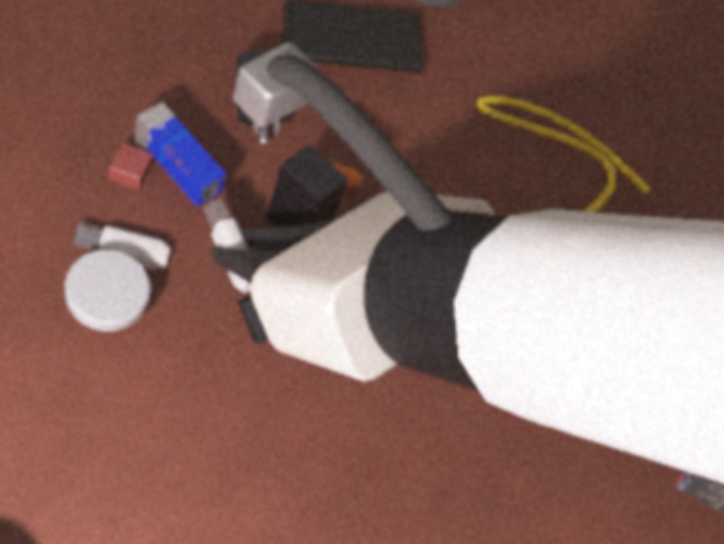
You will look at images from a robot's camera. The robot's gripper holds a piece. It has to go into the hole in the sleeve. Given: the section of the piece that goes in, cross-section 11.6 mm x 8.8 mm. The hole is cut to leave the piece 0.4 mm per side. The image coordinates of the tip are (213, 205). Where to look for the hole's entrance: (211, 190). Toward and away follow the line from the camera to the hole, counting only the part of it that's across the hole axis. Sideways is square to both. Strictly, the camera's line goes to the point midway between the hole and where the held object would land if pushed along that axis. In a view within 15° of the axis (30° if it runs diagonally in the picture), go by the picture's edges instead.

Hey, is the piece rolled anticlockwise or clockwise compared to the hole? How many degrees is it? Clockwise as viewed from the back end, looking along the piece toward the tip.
Hard to tell from this view: somewhere between 28 degrees clockwise and 22 degrees anticlockwise. A closer look or another angle would help.

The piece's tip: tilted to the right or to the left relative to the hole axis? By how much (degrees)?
15 degrees right

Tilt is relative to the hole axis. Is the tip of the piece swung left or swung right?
It's swung right.

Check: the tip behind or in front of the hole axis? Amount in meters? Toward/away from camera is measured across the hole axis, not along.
Unclear from this view: probably between 0.0210 m in front and 0.0070 m in front. A closer look or another angle would help.
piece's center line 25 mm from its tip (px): (230, 242)
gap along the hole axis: 0.0127 m
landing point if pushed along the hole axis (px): (199, 189)
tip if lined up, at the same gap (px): (224, 206)
